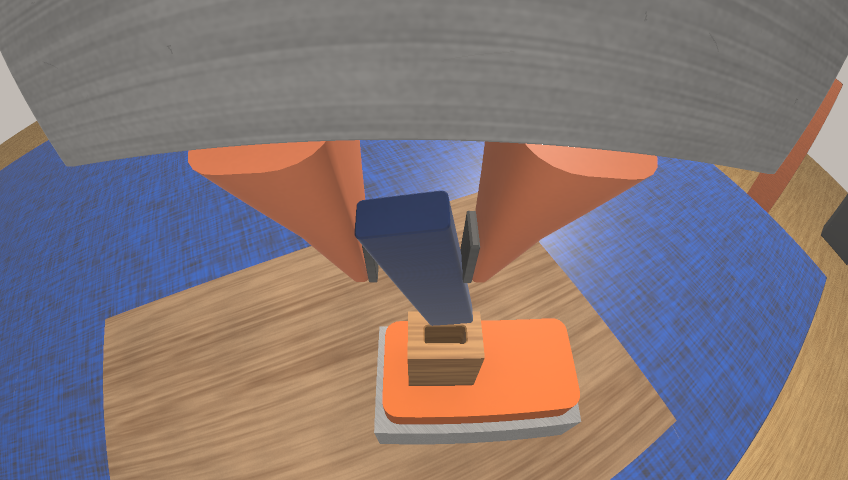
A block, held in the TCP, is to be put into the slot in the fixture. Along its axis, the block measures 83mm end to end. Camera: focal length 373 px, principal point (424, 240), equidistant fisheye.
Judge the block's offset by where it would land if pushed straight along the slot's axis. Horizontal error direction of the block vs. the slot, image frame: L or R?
R

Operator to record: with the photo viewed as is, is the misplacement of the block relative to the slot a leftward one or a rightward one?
Rightward

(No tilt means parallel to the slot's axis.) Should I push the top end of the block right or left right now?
Right

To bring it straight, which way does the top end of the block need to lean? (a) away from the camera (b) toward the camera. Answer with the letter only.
a

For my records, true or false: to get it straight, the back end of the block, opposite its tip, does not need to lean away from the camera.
False
